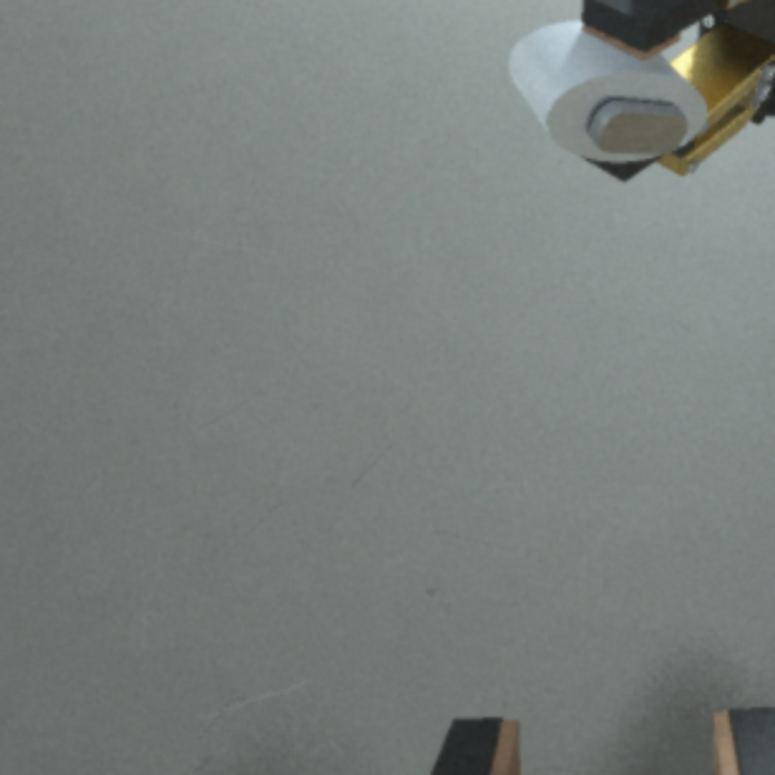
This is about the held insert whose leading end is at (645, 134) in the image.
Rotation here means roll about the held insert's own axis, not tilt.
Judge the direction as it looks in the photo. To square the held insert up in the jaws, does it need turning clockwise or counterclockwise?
counterclockwise
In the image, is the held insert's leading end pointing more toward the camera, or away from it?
toward
